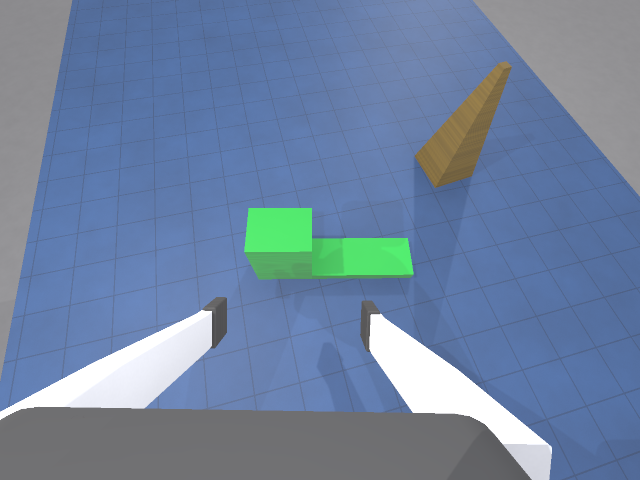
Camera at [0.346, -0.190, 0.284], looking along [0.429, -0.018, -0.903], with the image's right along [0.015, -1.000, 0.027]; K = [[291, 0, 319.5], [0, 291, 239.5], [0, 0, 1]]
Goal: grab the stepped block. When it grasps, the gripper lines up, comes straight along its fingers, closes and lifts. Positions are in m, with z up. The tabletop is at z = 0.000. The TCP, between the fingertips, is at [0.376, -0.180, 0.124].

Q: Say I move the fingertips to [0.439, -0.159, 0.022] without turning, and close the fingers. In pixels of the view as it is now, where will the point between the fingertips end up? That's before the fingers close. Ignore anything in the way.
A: [281, 268]

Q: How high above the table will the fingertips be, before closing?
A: 0.022 m

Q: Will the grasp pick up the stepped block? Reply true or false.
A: true

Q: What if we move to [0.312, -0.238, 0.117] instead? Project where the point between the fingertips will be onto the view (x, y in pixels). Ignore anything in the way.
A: [412, 459]

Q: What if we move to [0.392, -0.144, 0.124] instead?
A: [232, 285]

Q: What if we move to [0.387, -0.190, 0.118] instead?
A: [314, 298]

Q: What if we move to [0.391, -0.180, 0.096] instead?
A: [297, 300]
